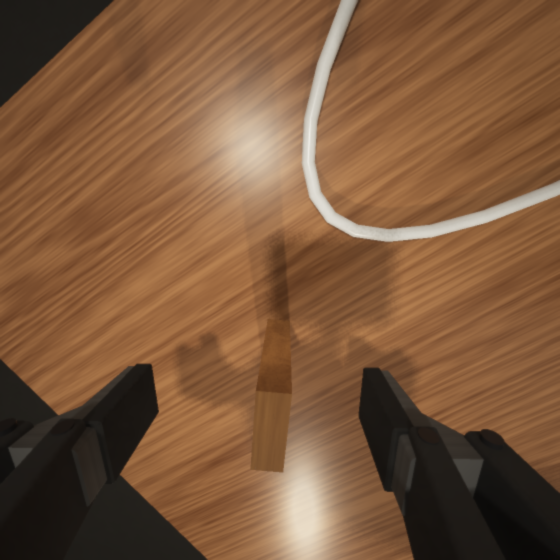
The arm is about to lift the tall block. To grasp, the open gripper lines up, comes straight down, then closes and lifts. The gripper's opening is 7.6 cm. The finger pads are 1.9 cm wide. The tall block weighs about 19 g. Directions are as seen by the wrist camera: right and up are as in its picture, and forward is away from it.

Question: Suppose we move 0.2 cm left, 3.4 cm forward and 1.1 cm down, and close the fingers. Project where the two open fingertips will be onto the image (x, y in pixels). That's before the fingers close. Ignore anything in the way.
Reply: (183, 382) and (334, 385)

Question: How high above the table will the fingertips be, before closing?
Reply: 3.2 cm

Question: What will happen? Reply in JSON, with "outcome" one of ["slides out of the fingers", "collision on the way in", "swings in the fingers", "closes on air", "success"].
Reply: {"outcome": "success"}

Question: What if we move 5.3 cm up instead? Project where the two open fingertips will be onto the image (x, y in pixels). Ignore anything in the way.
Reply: (156, 248) and (360, 249)
